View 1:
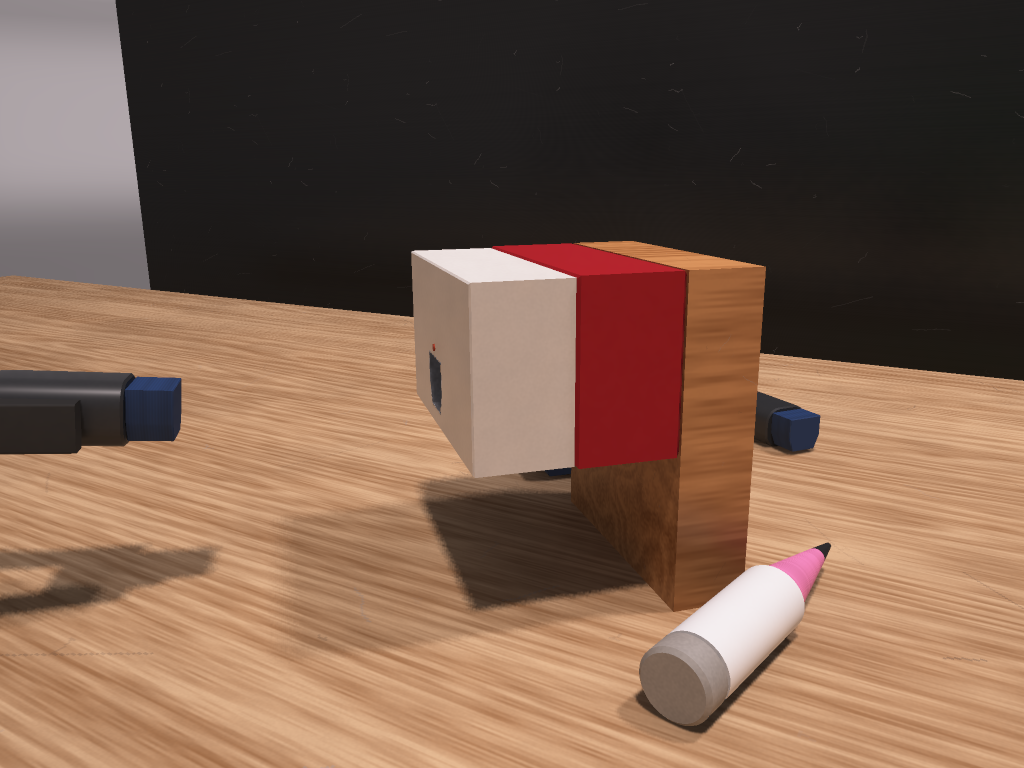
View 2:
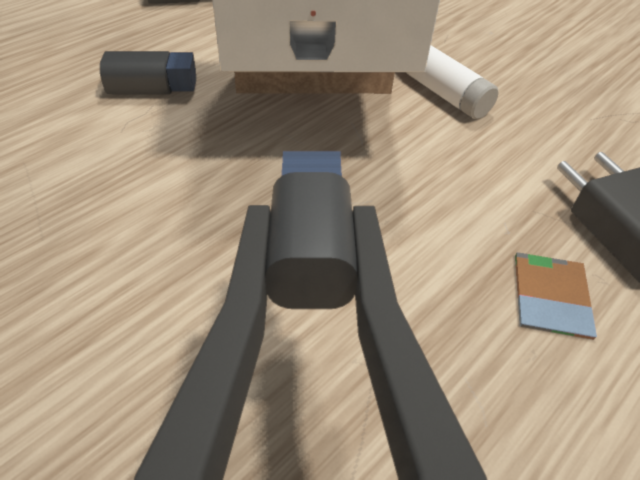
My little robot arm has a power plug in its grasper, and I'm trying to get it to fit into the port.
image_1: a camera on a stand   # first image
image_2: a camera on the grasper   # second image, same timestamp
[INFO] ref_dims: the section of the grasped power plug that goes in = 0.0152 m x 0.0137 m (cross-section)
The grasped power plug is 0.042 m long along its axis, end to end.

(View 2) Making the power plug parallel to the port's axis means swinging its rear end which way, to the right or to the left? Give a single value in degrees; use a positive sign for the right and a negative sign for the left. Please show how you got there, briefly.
Tip at (311,172)
30 mm back along its center line: (311,247)
If it were straight, that would be at (316,256)
The difference has a component of 4.2 px to the left
At about 4.26 px/mm, that's 4.2 / 4.26 = 1.0 mm
Its rear end leans asin(1.0 / 30) = 2° that way, so its tip points to the right
Answer: +2

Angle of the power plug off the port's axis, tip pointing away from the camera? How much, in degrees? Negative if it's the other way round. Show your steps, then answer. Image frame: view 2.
Tip at (311,172)
30 mm back along its center line: (311,247)
If it were straight, that would be at (316,256)
The difference has a component of 8.5 px nearer to the camera
At about 2.75 px/mm, that's 8.5 / 2.75 = 3.1 mm
Its rear end leans asin(3.1 / 30) = 6° that way, so its tip points further from the camera
Answer: +6

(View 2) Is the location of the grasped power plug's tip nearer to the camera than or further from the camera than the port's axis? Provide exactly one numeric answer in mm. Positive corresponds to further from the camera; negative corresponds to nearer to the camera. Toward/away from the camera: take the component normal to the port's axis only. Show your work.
View 2: tip at (311,172), port at (312,41)
View 1: tip at (177,410), port at (435,382)
Let g be the gap along the axis, d the offset away from view 2's camera, and s the offset to the right in view 2
s ≈ -2.9 mm
In view 2 it looks 33.5 mm out along the axis: 0.47 g + 0.88 d + 0.01 s = 33.5
In view 1 it looks 66.8 mm out along the axis: 0.98 g + 0.03 d - 0.18 s = 66.8
Solving: g = 67.6 mm, d = 2.0 mm
Answer: +2.0
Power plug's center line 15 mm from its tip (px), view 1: (114,408)
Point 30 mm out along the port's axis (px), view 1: (325,391)
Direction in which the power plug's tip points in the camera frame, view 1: [0.97, 0.03, 0.25]
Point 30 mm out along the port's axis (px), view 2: (316,88)
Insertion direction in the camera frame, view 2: [-0.04, -0.75, 0.66]
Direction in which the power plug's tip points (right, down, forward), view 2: [0.00, -0.68, 0.73]
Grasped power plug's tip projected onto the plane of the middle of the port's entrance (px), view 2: (304,47)
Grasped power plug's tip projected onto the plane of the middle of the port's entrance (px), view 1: (434,388)

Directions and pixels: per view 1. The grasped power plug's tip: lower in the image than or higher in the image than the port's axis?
Lower

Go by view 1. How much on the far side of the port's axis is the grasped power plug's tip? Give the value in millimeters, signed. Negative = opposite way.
+3.3

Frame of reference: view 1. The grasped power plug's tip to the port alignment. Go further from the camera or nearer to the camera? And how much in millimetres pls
3.3 mm nearer
